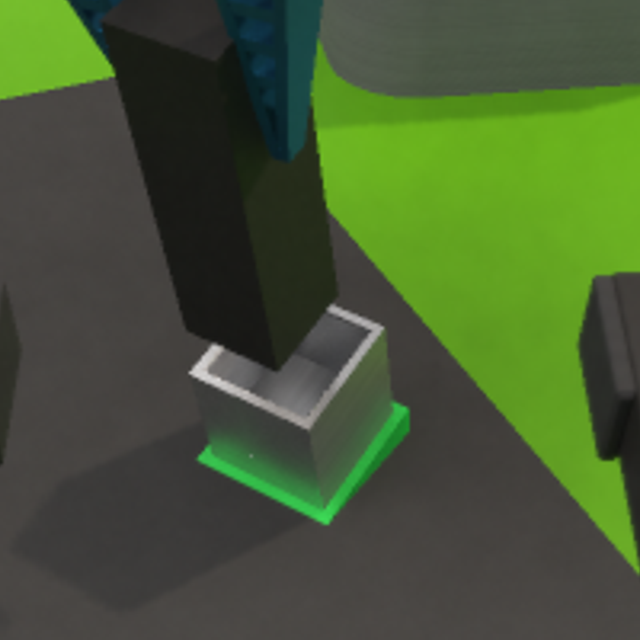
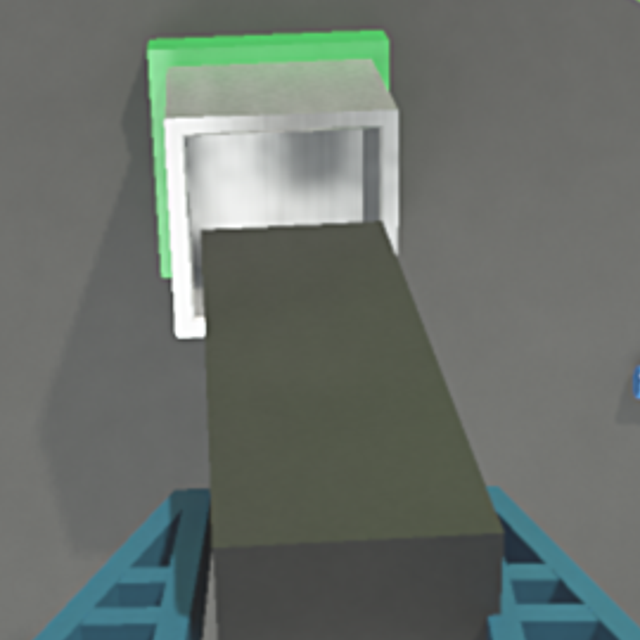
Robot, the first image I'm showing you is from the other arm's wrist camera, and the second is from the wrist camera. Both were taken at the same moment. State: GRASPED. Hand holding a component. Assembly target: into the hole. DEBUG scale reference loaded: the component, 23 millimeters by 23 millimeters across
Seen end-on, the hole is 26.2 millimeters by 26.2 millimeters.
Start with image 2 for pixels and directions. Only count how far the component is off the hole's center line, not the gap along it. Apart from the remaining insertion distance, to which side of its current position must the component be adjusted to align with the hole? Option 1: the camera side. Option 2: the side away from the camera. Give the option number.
1
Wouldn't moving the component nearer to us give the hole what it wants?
Yes
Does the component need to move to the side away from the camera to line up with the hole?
No
